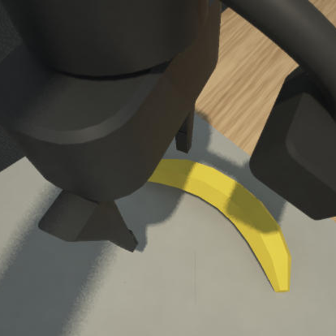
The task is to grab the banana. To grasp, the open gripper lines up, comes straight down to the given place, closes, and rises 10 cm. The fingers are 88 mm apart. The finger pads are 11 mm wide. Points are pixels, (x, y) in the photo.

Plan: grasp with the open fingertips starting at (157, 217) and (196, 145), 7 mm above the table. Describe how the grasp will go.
It's held firmly, and lifts cleanly.
